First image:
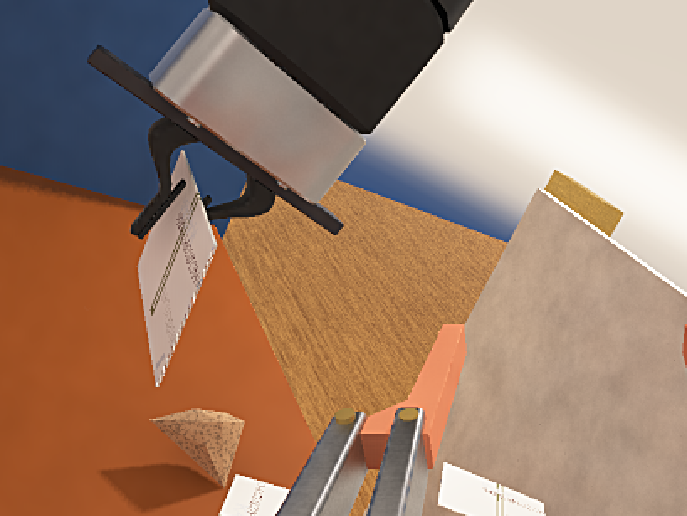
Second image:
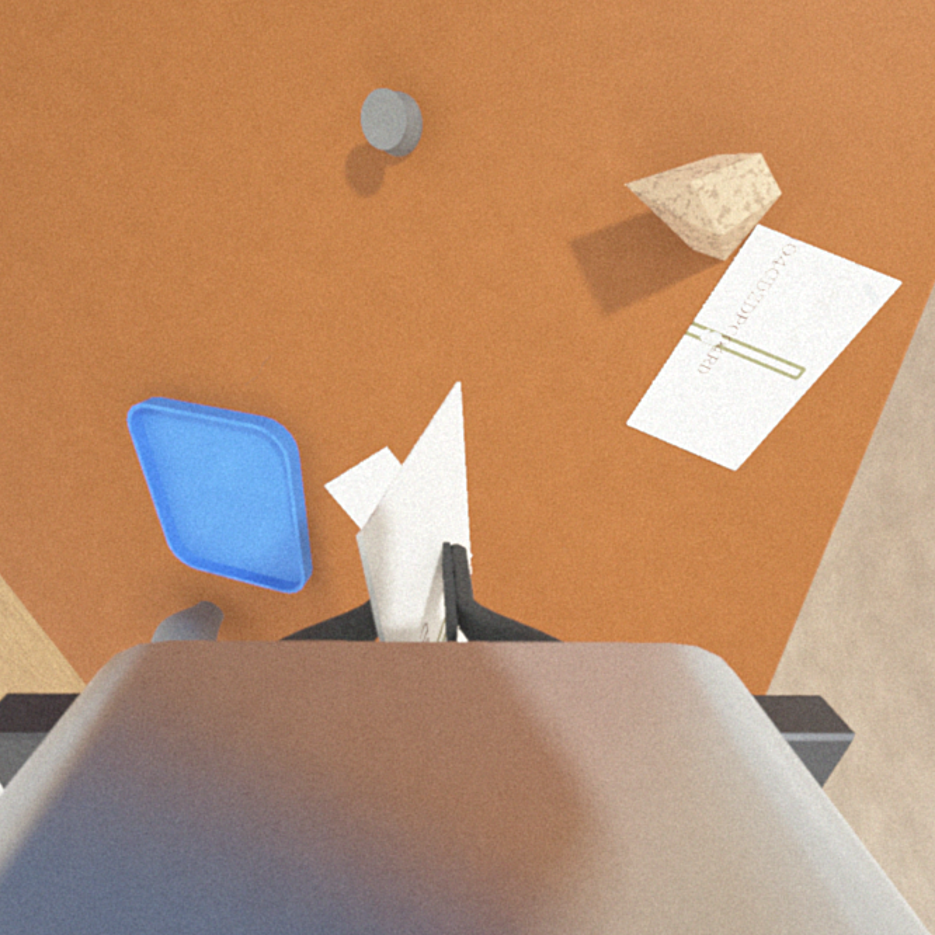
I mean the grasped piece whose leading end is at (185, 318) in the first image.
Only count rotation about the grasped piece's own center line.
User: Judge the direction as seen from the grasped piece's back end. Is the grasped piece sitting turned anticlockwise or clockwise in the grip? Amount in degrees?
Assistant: Clockwise, 16°
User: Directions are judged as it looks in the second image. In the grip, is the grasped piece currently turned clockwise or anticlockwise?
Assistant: Clockwise
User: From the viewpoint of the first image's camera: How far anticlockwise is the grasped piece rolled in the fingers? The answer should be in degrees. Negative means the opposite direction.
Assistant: 16
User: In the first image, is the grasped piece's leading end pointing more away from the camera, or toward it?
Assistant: Toward
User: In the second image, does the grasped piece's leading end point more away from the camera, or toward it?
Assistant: Away
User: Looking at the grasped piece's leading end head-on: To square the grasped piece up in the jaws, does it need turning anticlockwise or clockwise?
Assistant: Clockwise
